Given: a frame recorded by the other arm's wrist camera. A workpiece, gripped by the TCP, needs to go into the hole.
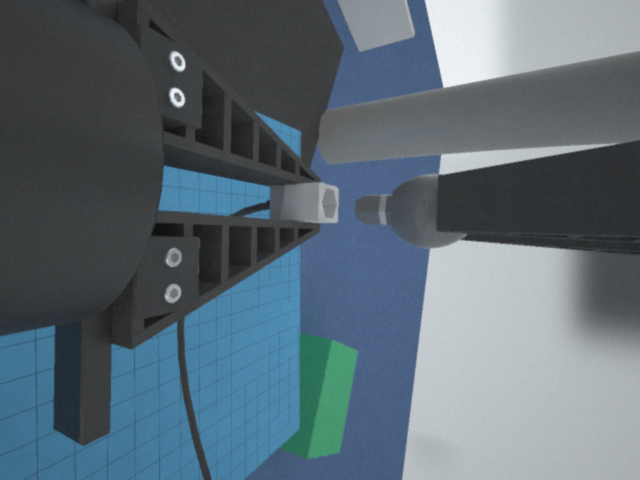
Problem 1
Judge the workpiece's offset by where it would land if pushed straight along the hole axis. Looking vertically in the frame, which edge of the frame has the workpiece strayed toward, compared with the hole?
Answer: The bottom edge

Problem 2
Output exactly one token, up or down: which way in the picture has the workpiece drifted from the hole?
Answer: down

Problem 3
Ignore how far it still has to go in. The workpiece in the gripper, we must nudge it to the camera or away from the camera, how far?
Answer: To the camera, 4.0 mm.

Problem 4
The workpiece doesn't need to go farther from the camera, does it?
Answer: No, it doesn't.

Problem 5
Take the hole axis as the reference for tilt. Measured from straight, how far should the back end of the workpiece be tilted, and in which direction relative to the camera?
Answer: 4°, toward the camera

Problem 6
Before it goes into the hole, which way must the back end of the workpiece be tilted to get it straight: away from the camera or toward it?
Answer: The back end must be tilted 4° toward the camera.

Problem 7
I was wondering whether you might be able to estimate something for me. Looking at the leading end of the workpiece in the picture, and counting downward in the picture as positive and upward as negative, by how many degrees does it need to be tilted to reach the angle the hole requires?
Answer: +2°

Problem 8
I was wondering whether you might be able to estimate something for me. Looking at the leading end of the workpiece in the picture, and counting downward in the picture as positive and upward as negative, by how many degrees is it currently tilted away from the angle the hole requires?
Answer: -2°

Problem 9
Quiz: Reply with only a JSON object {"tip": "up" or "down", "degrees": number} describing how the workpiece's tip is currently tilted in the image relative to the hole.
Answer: {"tip": "up", "degrees": 2}
